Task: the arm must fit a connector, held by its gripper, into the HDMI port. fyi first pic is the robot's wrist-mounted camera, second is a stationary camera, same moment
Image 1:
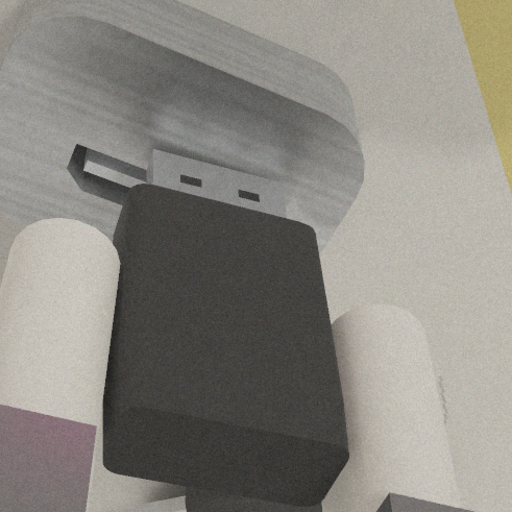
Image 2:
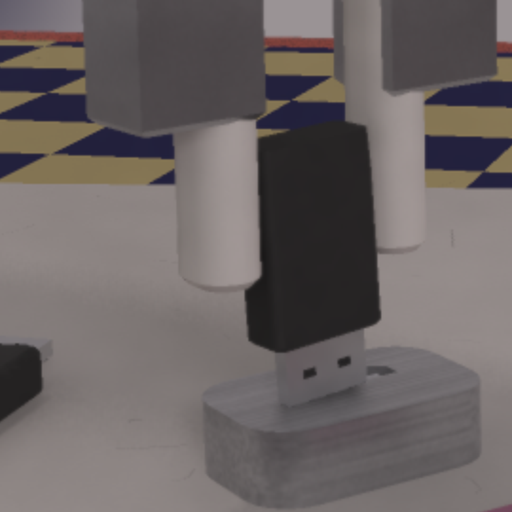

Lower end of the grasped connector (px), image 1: [212, 182]
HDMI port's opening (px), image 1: [134, 188]
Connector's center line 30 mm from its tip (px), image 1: [222, 385]
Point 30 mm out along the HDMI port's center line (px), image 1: [114, 386]
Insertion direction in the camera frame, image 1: [-0.01, -0.69, 0.73]
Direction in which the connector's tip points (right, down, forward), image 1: [-0.04, -0.70, 0.71]
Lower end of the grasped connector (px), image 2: [319, 391]
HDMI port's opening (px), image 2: [346, 377]
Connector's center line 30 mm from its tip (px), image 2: [305, 191]
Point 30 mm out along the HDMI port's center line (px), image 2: [340, 180]
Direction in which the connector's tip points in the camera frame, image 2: [0.06, 0.98, 0.18]
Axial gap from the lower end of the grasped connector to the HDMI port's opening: 0.4 mm
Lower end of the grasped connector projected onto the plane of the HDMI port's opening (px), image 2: [319, 394]
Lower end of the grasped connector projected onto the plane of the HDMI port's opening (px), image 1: [212, 179]
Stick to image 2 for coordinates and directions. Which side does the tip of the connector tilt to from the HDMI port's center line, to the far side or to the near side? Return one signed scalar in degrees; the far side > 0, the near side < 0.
1
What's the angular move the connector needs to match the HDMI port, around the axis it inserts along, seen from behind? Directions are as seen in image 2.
6 degrees clockwise
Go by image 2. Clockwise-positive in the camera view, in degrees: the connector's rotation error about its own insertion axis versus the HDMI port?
-6°
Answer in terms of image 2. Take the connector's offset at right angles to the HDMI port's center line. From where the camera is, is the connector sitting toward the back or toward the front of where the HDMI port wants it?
front
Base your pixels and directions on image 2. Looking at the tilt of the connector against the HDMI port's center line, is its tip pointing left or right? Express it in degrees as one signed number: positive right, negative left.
2
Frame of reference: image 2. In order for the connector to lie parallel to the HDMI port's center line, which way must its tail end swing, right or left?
Right
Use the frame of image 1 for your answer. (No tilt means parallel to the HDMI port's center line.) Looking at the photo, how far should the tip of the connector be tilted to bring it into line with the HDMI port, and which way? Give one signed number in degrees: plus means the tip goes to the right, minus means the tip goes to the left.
2°
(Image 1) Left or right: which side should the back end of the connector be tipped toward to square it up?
Left
